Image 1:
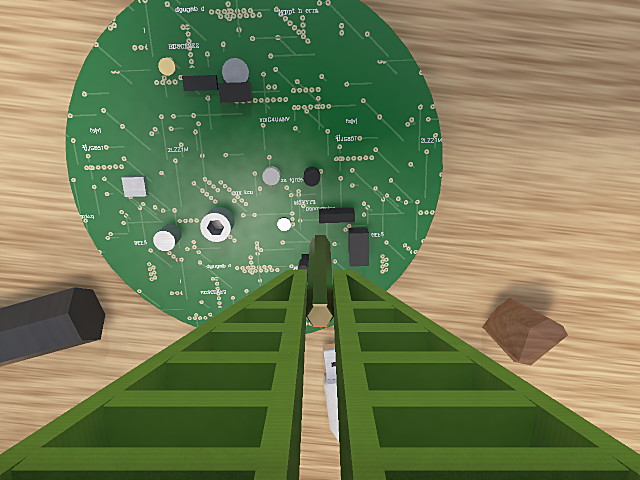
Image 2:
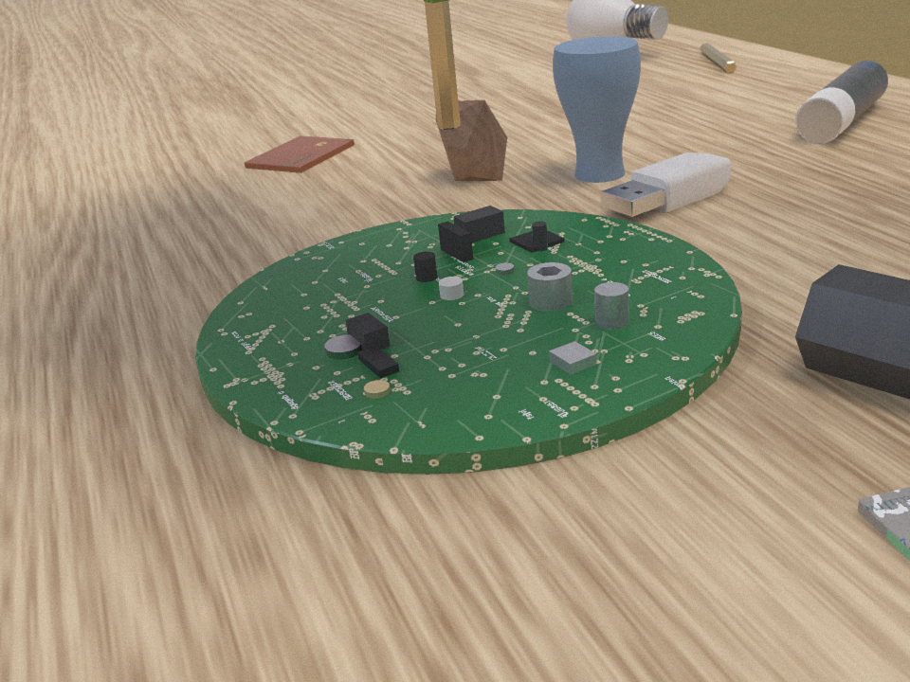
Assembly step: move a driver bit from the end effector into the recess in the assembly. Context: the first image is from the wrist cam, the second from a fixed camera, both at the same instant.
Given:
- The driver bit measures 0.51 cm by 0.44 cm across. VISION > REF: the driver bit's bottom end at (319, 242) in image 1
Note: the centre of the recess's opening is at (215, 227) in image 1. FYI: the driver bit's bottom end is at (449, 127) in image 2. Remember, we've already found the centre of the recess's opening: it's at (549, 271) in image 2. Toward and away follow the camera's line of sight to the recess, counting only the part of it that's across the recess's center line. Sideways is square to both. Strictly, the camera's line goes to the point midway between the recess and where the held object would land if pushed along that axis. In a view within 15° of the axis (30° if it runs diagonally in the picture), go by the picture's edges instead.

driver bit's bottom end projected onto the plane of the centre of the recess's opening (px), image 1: (319, 214)
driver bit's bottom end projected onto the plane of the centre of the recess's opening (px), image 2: (459, 234)

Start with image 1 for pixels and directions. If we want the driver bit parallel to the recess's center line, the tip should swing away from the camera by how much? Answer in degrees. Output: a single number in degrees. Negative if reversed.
0

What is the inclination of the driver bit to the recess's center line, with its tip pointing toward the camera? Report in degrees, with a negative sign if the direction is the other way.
0
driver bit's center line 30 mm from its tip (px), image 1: (319, 294)
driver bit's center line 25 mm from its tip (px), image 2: (437, 10)

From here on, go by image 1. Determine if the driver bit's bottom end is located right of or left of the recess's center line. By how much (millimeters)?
right, 28.4 mm

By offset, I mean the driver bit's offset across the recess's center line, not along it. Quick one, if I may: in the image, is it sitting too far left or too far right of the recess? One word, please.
right

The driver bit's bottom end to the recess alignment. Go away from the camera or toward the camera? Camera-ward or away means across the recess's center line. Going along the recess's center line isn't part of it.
away

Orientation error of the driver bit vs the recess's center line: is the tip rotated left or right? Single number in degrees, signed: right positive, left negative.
0
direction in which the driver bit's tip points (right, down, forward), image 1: [0.00, -0.33, 0.95]
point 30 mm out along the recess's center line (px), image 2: (541, 131)
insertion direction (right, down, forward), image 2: [0.10, 0.89, 0.46]
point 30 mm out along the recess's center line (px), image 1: (190, 264)

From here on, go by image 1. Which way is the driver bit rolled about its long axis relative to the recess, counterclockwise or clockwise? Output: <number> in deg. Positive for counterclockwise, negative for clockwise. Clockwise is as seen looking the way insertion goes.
-2
